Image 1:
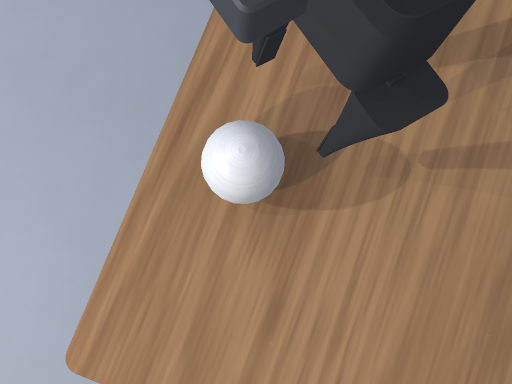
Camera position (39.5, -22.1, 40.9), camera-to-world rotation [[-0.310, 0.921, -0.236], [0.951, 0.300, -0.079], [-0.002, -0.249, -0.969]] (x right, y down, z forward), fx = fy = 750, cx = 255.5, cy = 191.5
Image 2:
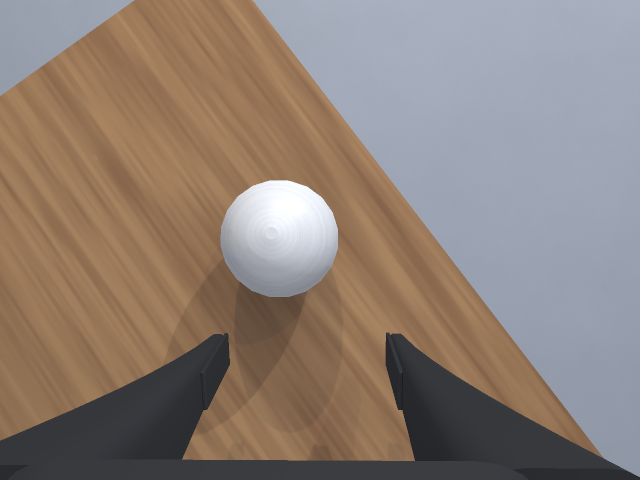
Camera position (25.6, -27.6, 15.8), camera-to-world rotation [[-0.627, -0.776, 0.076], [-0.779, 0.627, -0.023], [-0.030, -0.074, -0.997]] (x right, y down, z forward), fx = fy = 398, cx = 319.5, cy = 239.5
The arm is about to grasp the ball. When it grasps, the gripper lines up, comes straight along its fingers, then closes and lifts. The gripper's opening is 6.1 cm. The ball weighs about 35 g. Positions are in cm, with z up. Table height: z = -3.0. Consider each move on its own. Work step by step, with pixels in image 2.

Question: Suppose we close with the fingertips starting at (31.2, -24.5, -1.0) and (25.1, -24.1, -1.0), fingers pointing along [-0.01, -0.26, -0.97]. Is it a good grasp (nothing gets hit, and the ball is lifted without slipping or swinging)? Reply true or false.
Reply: Open fingertips: (193, 214) and (274, 332)
Their height above the table: 2.0 cm
Way in: clear.
The fingers overlap it by 1.3 cm from their tips.
They only catch its edge, so the first finger pushes it aside.
Answer: false

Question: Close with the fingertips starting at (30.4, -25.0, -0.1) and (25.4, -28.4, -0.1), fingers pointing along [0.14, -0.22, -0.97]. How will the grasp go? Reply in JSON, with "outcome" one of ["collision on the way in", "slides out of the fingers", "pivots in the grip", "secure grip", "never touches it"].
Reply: Open fingertips: (207, 217) and (351, 262)
Their height above the table: 2.9 cm
Way in: clear.
The fingers overlap it by 1.9 cm from their tips.
Width at the pads: 4.6 cm
Once gripped, the pads press on it about 10° from head-on.
Weight: about 35 g
Center of mass: (280, 238)
The pads can hold that.
Answer: {"outcome": "secure grip"}
